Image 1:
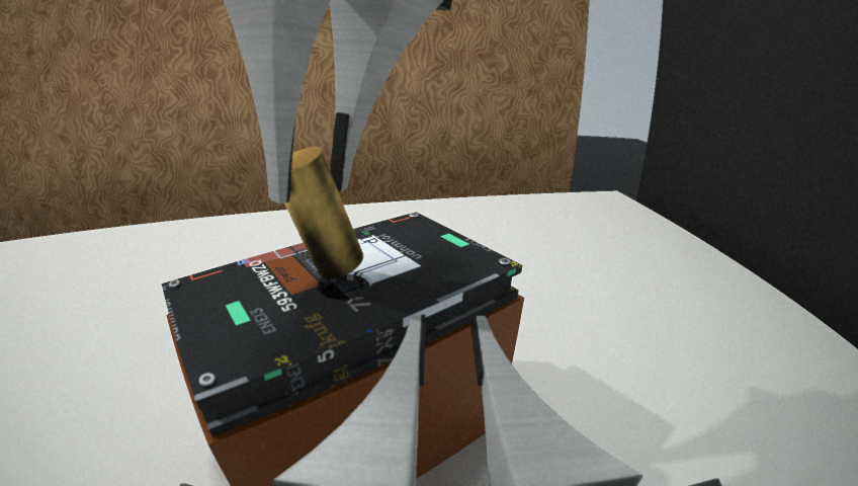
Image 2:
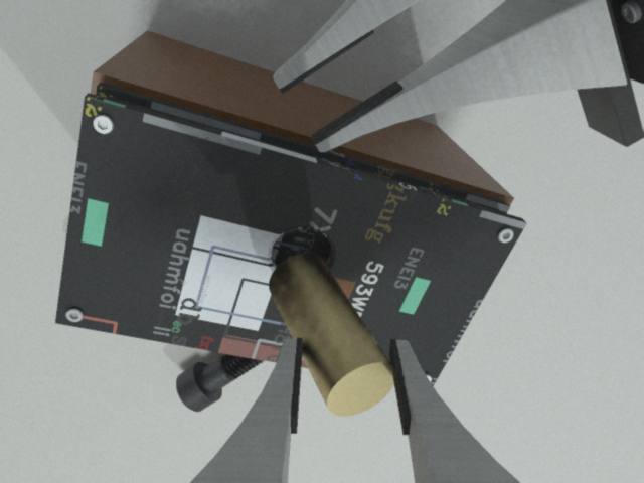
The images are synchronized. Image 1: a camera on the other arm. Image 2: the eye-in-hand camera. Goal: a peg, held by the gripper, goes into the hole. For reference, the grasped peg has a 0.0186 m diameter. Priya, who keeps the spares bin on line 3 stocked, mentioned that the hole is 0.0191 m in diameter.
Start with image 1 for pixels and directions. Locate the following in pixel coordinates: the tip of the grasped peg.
(340, 262)

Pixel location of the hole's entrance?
(344, 284)

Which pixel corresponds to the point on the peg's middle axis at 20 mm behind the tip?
(320, 218)

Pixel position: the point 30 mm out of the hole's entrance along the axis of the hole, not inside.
(339, 210)

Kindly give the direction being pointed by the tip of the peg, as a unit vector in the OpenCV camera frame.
[0.24, 0.79, 0.56]

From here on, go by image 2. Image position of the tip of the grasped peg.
(298, 278)

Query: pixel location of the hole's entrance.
(301, 256)

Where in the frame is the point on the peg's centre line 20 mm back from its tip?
(324, 323)

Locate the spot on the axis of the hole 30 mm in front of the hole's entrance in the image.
(311, 314)

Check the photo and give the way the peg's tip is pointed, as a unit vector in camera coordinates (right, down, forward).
[-0.39, -0.58, 0.72]

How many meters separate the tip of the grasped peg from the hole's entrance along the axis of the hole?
0.0077 m

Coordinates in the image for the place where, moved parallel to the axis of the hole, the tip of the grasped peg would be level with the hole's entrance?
(296, 265)

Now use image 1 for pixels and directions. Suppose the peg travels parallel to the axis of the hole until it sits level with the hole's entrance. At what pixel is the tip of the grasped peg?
(341, 279)

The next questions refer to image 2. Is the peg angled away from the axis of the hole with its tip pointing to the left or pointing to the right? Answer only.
left

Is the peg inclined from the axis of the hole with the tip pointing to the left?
yes

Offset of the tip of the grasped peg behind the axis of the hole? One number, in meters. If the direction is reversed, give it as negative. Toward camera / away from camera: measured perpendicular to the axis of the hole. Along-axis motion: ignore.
0.0030

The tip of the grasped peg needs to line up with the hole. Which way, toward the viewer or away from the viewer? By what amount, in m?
0.0030 m toward

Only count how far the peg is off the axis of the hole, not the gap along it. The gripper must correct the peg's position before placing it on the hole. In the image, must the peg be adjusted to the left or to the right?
To the right

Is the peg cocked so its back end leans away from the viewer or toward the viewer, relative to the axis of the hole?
away

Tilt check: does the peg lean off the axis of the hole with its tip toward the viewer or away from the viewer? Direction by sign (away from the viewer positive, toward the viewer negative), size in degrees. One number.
-10.3
